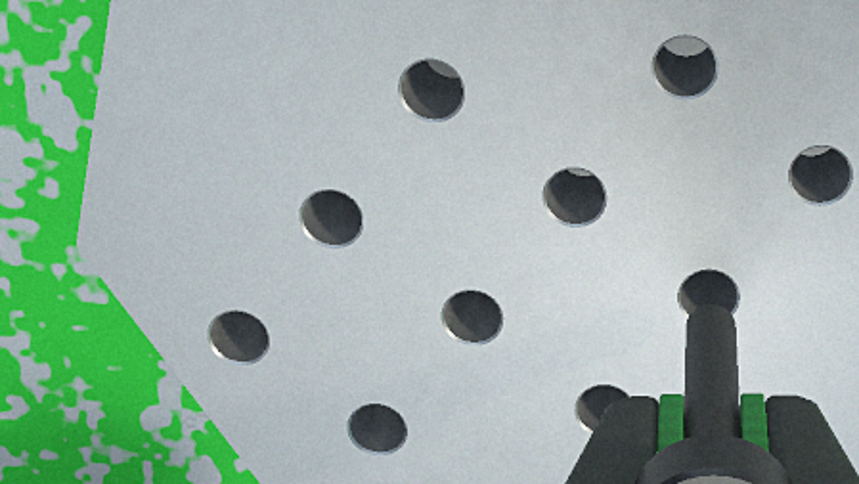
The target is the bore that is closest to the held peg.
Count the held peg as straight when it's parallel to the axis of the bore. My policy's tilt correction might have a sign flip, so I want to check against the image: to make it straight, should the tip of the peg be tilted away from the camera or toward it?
The tip should be tilted toward the camera.

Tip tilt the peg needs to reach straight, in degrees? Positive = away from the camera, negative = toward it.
-2°
